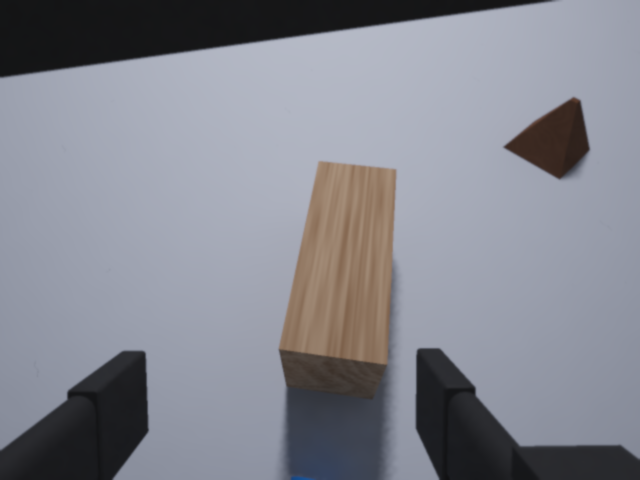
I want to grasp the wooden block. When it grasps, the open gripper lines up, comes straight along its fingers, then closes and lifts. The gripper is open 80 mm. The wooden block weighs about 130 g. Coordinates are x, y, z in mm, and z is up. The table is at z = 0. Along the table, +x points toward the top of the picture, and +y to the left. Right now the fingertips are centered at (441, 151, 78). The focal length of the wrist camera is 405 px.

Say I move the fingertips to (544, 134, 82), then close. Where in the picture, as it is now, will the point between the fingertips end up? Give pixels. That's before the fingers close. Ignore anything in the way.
(333, 147)

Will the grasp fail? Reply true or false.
true

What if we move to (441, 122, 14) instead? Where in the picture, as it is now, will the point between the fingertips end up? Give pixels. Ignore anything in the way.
(360, 433)

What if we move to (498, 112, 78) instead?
(391, 238)

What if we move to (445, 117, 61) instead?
(386, 393)

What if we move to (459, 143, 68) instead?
(308, 346)

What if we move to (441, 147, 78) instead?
(294, 390)

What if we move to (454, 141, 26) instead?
(314, 394)

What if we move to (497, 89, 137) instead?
(515, 106)

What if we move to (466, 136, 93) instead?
(331, 293)
